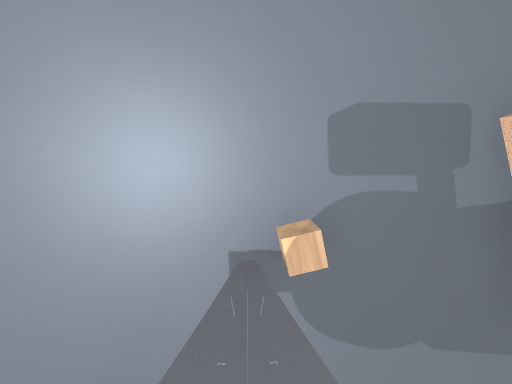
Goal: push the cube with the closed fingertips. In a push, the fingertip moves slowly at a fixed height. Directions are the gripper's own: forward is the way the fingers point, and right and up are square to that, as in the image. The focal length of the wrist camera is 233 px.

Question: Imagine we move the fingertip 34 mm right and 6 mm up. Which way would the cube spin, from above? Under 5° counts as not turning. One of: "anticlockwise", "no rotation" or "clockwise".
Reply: anticlockwise

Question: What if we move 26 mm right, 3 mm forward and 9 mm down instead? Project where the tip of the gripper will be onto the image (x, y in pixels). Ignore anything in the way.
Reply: (290, 273)
